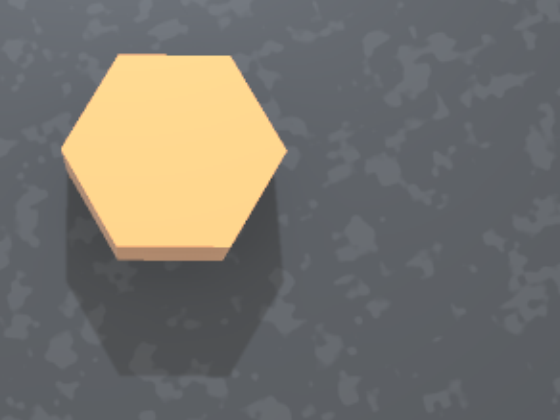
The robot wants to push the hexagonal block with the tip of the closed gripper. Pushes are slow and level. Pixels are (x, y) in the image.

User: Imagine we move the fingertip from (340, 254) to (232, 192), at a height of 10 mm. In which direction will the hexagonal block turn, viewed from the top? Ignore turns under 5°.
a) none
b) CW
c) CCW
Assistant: a
